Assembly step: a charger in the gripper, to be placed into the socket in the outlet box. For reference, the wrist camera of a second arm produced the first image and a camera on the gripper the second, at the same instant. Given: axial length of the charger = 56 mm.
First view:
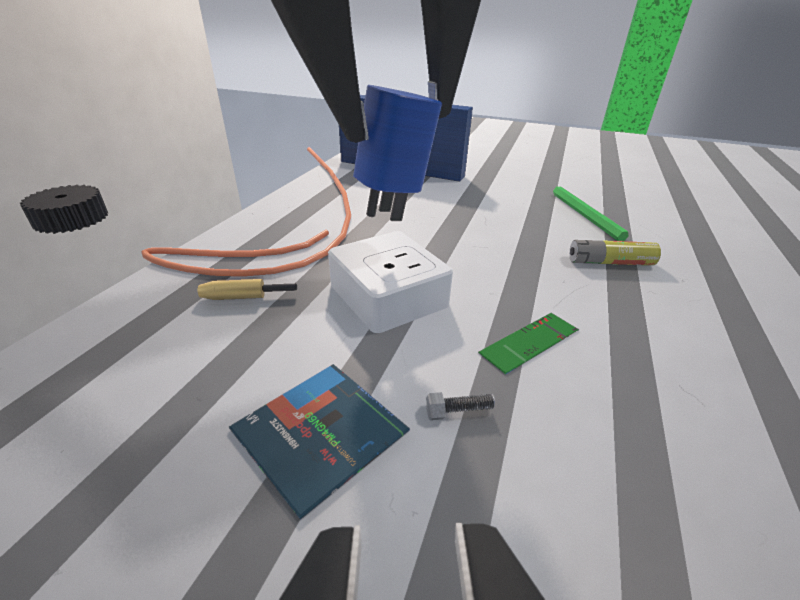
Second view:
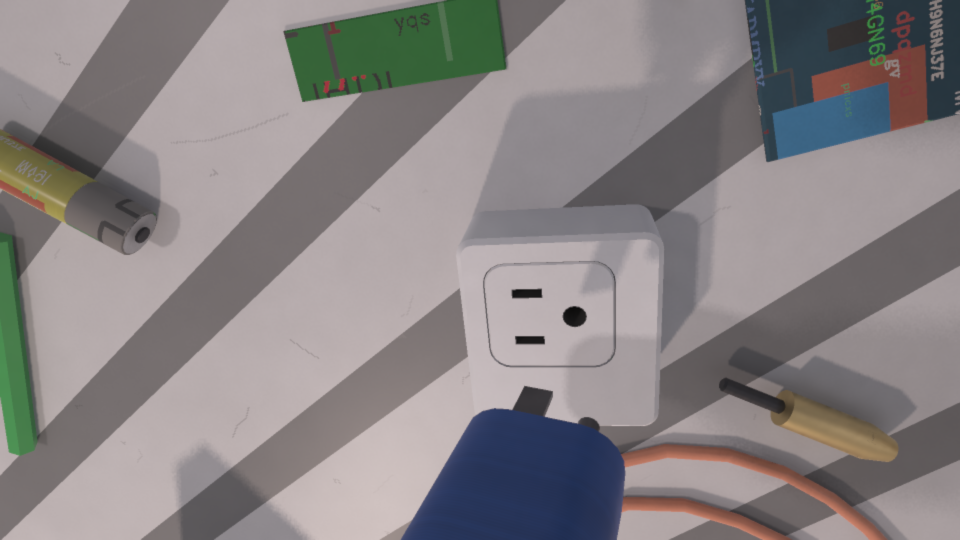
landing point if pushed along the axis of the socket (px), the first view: (381, 252)
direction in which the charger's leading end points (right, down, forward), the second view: [0.35, -0.39, 0.86]
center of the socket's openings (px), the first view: (399, 263)
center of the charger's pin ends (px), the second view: (561, 419)
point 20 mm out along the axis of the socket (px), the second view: (546, 362)
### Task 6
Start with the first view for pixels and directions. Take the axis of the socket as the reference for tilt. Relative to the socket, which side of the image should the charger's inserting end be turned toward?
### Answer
Right
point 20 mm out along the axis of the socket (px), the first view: (400, 227)
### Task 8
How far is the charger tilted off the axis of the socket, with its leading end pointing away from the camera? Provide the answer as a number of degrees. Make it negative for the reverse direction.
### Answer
-5.7
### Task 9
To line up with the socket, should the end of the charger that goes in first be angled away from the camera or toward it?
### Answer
away
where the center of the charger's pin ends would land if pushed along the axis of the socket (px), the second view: (562, 365)
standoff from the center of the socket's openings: 20.9 mm
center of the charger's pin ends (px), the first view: (381, 216)
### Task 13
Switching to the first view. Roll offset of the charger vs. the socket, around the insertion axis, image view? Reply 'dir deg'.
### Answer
cw 3.9
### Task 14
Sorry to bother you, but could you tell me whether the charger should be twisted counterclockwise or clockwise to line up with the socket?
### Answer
Counterclockwise
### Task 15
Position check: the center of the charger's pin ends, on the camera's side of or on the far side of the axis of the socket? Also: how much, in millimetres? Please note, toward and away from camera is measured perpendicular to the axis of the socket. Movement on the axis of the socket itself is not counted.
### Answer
far side, 10.3 mm
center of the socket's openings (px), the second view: (549, 317)
